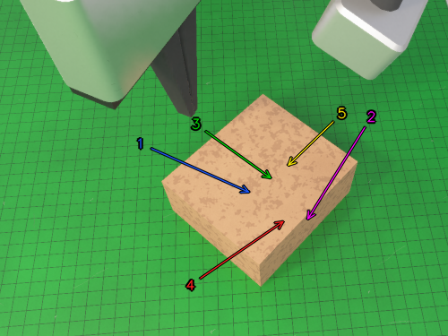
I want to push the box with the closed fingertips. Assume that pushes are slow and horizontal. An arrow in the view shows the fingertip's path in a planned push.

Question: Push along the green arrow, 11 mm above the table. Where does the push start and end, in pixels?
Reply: From [205, 131] to [270, 177]

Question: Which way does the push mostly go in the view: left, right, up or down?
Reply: right

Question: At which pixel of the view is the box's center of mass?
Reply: [261, 186]

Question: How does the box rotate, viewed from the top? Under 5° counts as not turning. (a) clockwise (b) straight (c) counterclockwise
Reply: a
